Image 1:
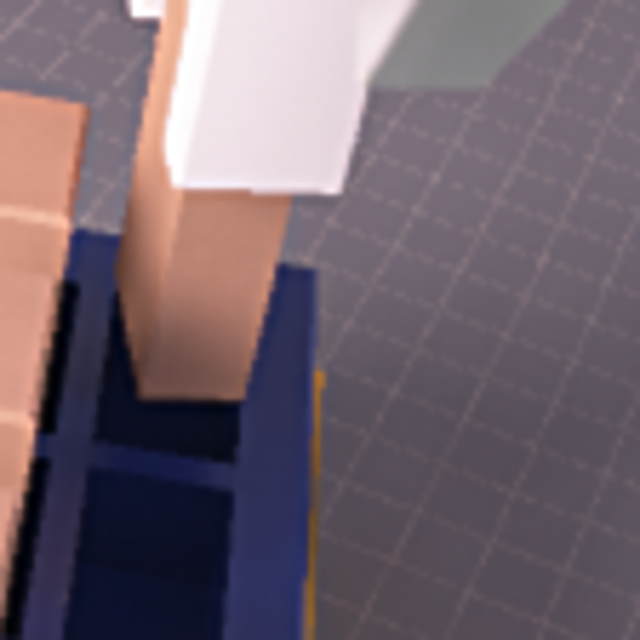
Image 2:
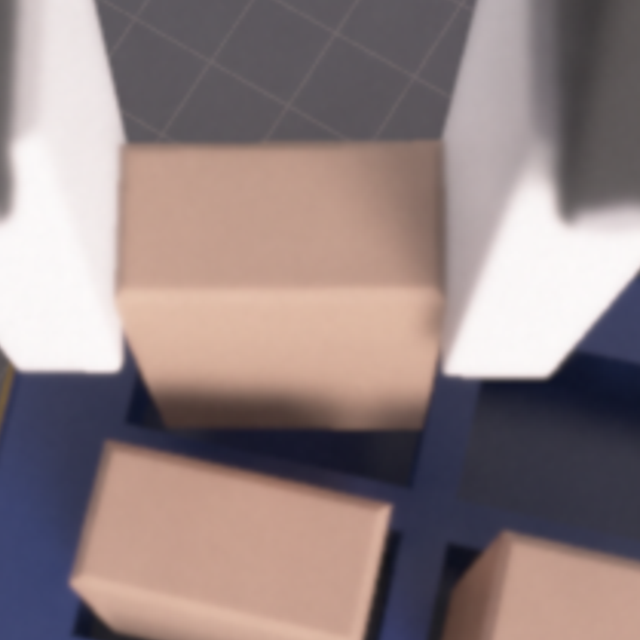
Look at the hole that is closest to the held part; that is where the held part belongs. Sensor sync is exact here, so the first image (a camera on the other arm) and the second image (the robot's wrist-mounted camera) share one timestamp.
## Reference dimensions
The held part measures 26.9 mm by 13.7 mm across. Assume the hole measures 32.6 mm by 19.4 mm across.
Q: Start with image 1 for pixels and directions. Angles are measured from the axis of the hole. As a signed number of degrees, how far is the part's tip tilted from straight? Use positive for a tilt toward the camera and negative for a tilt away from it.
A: +2°
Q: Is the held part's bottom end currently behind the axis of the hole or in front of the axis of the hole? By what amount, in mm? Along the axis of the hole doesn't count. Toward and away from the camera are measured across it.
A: In front, 1.1 mm
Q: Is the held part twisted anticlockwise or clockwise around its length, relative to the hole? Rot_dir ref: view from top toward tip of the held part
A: Anticlockwise
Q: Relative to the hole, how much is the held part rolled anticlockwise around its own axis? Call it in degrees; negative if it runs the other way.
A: 12
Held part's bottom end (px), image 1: (175, 338)
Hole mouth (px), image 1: (173, 373)
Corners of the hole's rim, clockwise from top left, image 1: (114, 288), (247, 311), (236, 465), (91, 441)
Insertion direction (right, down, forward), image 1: [-0.09, 0.83, 0.55]
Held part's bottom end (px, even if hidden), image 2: (294, 366)
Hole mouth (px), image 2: (285, 372)
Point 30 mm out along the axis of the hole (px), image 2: (287, 302)
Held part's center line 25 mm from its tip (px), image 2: (287, 304)
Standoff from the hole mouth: 7.1 mm
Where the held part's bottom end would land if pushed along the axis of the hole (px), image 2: (293, 381)
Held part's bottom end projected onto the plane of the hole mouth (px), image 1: (167, 377)
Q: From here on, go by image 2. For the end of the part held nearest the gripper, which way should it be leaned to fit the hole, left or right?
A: right
